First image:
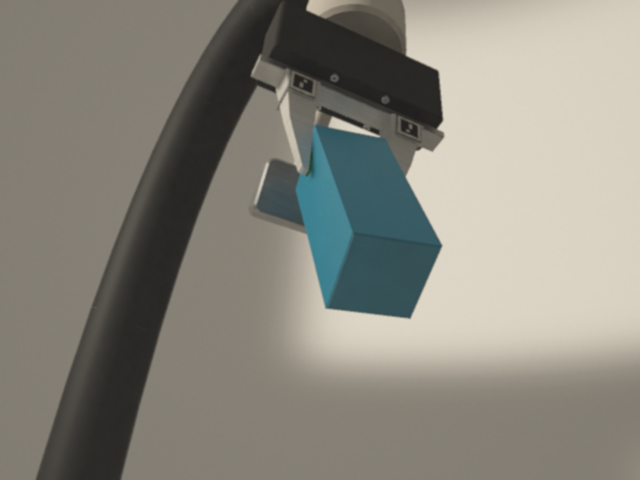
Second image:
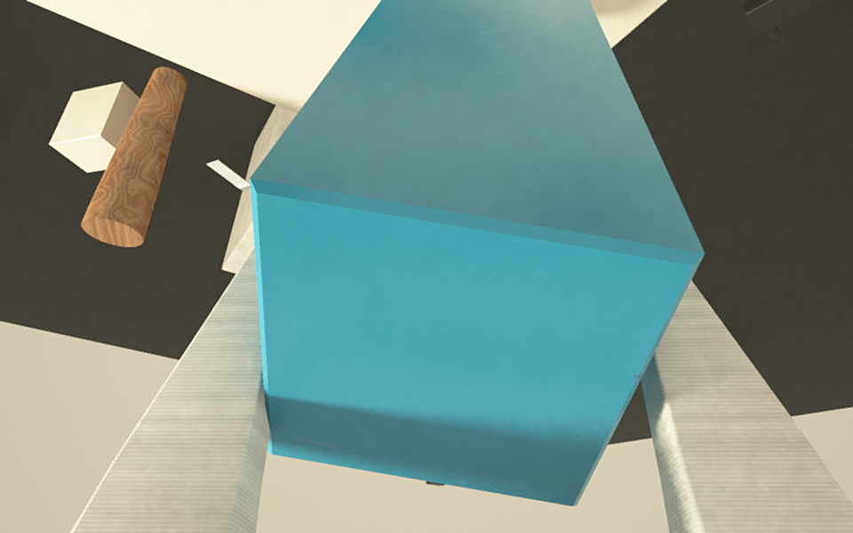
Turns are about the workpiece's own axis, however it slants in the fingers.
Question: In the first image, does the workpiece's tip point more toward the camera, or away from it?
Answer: toward
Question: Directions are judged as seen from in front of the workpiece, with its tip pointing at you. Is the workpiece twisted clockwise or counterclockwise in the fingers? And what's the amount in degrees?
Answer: 9 degrees counterclockwise
